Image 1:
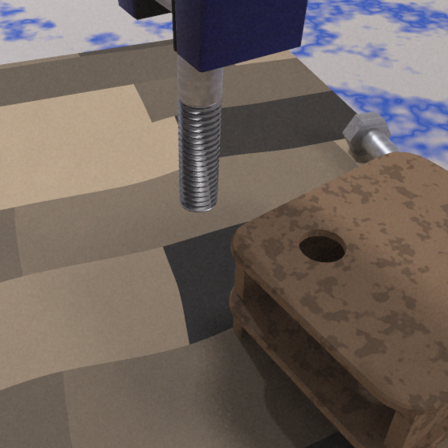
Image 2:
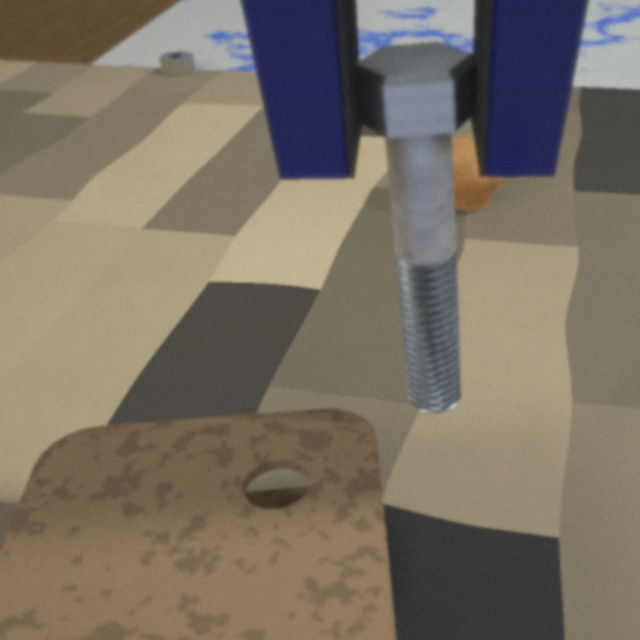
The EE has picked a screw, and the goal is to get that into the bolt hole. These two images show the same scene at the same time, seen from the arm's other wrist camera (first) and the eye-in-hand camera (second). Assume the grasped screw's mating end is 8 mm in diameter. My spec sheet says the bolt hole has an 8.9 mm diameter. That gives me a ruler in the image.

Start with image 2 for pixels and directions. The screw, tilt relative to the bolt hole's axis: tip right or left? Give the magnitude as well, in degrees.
Right, 2.9°
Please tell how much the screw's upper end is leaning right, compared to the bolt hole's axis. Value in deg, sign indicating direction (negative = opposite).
-2.9
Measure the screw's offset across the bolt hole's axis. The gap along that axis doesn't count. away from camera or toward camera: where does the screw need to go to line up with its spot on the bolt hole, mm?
toward camera, 13 mm
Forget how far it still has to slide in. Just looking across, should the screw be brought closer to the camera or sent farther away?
closer
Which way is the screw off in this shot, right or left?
It's off to the right.
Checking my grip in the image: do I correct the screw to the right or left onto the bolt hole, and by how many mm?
Left, 23 mm
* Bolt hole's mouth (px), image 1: (322, 245)
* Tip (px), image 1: (198, 200)
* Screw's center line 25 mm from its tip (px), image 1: (199, 95)
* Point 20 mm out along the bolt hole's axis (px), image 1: (336, 160)
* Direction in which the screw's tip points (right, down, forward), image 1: [-0.02, 0.76, 0.65]
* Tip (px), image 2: (435, 397)
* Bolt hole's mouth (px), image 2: (276, 483)
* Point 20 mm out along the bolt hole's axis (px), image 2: (255, 365)
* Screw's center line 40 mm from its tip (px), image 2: (418, 133)
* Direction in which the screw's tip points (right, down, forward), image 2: [0.06, 0.78, 0.62]
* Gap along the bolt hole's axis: 2 mm
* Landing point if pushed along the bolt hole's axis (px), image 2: (435, 407)
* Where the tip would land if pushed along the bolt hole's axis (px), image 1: (198, 207)
